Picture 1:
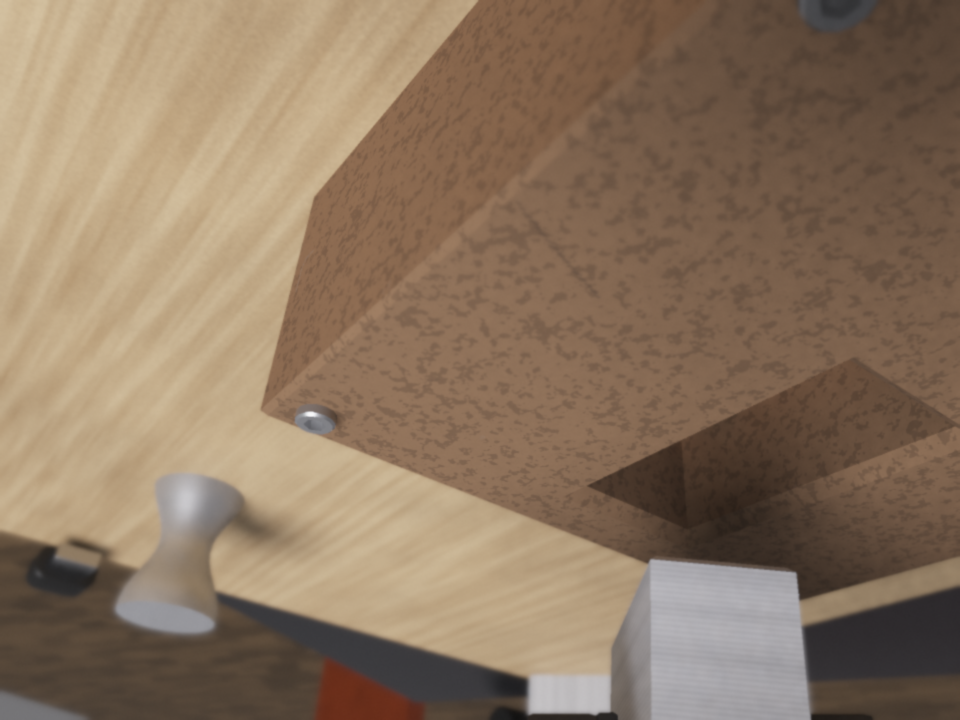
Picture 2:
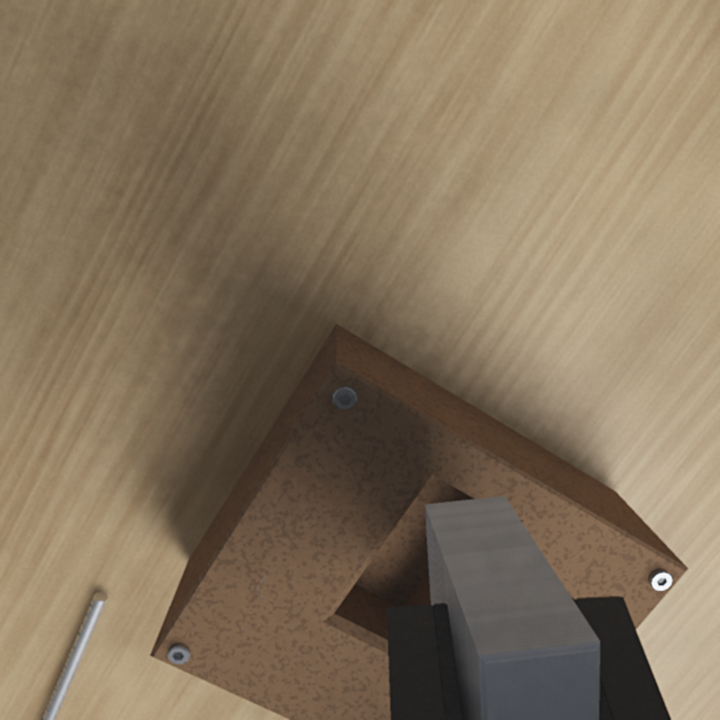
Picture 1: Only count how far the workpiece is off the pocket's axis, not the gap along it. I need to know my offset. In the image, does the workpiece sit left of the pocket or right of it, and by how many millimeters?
Left of it, 10 mm

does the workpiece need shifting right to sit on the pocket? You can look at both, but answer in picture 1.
yes

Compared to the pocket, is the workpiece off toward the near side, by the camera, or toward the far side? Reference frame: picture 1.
Toward the far side, 6 mm.

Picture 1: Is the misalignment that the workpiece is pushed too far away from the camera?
Yes

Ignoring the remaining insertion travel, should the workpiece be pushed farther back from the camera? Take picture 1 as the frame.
No.

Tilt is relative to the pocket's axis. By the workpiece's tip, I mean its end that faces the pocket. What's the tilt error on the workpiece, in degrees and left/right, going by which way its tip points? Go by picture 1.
2° right

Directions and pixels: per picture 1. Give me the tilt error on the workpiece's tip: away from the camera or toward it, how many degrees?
Toward the camera, 2°
